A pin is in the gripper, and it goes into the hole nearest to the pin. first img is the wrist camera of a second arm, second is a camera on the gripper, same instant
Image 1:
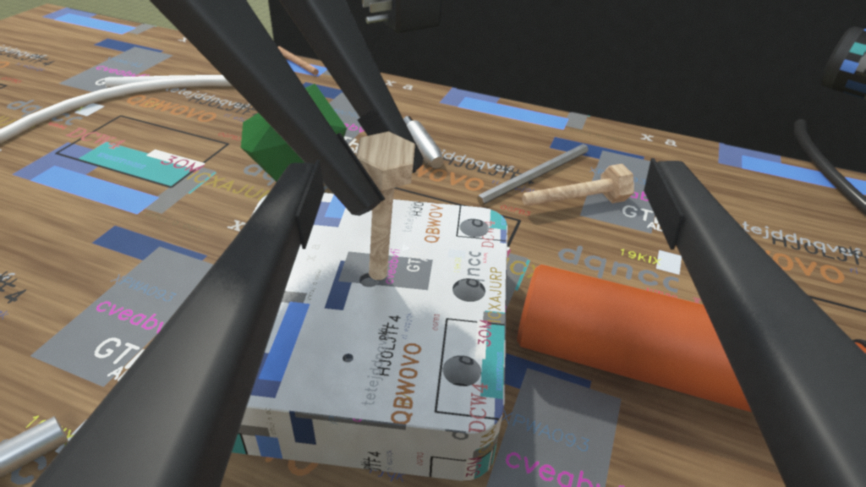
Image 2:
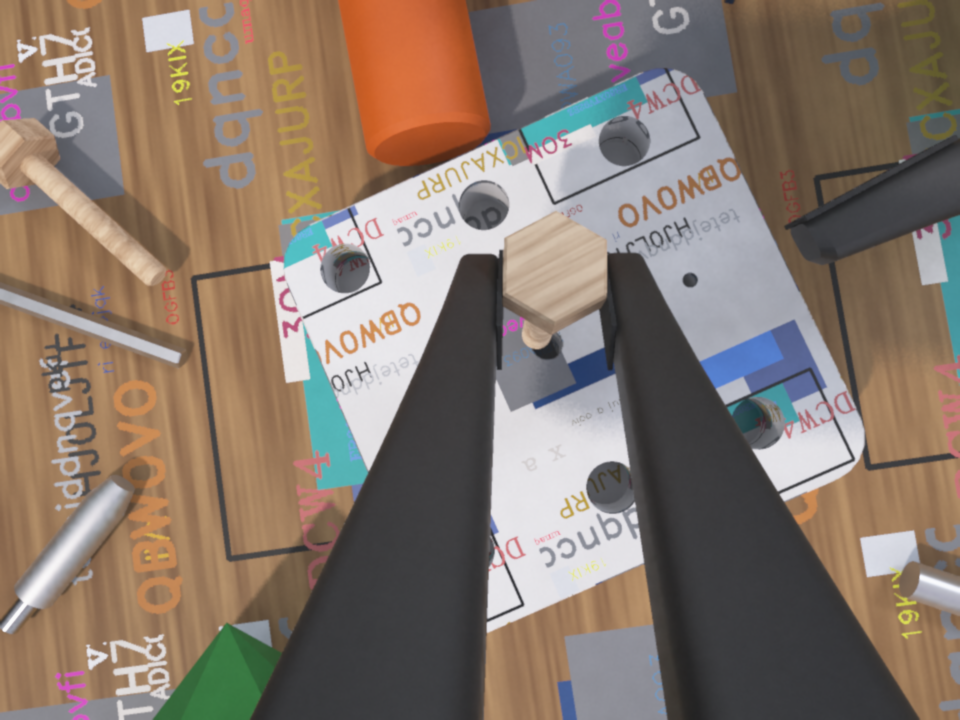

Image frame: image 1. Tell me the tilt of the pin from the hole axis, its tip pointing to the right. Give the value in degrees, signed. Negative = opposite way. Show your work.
Tip at (377, 274)
50 mm back along its center line: (385, 159)
If it were straight, that would be at (373, 149)
The difference has a component of 10.9 px to the right
At about 3.48 px/mm, that's 10.9 / 3.48 = 3.1 mm
Its upper end leans asin(3.1 / 50) = 4° that way, so its tip points to the left
So: -4
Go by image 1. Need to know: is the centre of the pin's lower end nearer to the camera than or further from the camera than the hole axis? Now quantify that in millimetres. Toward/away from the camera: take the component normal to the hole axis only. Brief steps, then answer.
Tip at (377, 274), hole at (369, 279)
Gap along the axis ≈ 1.4 mm
Pushed straight in, it lands at (378, 277)
Its miss has a component of 1.7 px further from the camera
Scale that way ≈ 1.99 px/mm
Offset = 1.7 / 1.99 = 0.9 mm
So: 0.9 mm further
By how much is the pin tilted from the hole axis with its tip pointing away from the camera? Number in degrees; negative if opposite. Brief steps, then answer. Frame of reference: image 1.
Tip at (377, 274)
50 mm back along its center line: (385, 159)
If it were straight, that would be at (373, 149)
The difference has a component of 9.0 px nearer to the camera
At about 1.84 px/mm, that's 9.0 / 1.84 = 4.9 mm
Its upper end leans asin(4.9 / 50) = 6° that way, so its tip points further from the camera
So: 6
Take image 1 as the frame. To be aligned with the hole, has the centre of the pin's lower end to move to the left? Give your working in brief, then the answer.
Tip at (377, 274), hole at (369, 279)
Gap along the axis ≈ 1.4 mm
Pushed straight in, it lands at (378, 277)
Its miss has a component of 8.6 px to the right
Scale that way ≈ 2.9 px/mm
Offset = 8.6 / 2.9 = 3.0 mm
So: yes
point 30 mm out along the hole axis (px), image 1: (366, 210)
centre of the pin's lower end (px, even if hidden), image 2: (536, 335)
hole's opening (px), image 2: (547, 344)
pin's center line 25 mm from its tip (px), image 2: (543, 309)
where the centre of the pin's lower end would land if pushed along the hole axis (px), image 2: (536, 335)
